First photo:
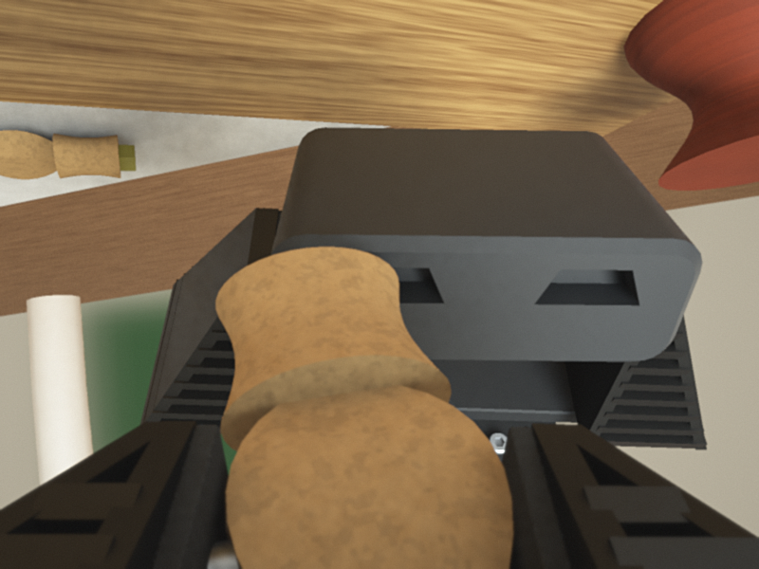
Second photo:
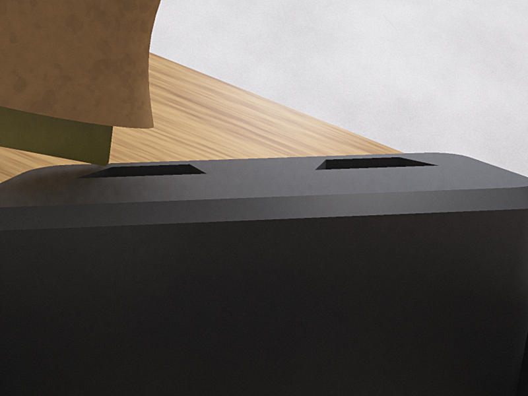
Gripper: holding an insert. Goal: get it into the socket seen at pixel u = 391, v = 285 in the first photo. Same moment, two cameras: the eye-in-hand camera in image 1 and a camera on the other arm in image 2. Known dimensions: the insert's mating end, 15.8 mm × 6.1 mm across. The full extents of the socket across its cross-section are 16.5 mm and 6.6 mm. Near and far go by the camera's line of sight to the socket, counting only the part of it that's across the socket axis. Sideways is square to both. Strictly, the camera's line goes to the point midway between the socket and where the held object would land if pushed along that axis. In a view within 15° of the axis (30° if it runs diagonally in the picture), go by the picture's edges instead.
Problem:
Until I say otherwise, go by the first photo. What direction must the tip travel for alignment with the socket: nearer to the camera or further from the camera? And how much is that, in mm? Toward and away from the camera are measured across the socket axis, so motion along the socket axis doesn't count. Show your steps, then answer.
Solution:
The first photo: tip at [304, 273], socket at [391, 285]
The second photo: tip at [56, 151], socket at [146, 170]
Let g be the gap along the axis, d the offset away from the first photo's camera, and s the offset to the right in the first photo
s ≈ -13.0 mm
In the first photo it looks -2.4 mm out along the axis: 0.58 g + 0.81 d + 0.1 s = -2.4
In the second photo it looks 3.5 mm out along the axis: 0.98 g - 0.2 d - 0.05 s = 3.5
Solving: g = 2.3 mm, d = -3.0 mm
Answer: 3.0 mm further

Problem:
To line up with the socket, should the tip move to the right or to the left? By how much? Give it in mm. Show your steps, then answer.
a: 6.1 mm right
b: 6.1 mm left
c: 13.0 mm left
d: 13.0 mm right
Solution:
Tip at [304, 273], socket at [391, 285]
Gap along the axis ≈ 2.3 mm
Pushed straight in, it lands at [305, 264]
Its miss has a component of 87.4 px to the left
Scale that way ≈ 6.72 px/mm
Offset = 87.4 / 6.72 = 13.0 mm
Answer: d

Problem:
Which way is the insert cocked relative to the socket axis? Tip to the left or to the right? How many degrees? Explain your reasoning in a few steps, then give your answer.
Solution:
Tip at [304, 273]
30 mm back along its center line: [344, 428]
If it were straight, that would be at [277, 436]
The difference has a component of 66.4 px to the right
At about 9.69 px/mm, that's 66.4 / 9.69 = 6.9 mm
Its tail end leans asin(6.9 / 30) = 13° that way, so its tip points to the left
Answer: 13° left

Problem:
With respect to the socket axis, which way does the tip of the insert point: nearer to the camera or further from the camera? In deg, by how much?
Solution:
1° further
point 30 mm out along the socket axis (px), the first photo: [399, 443]
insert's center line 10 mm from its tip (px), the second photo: [62, 78]
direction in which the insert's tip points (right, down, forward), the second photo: [-0.21, 0.94, 0.26]
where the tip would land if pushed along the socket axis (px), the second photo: [59, 168]

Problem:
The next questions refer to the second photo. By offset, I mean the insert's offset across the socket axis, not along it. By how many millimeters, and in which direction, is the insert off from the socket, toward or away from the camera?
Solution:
7.4 mm away from the camera
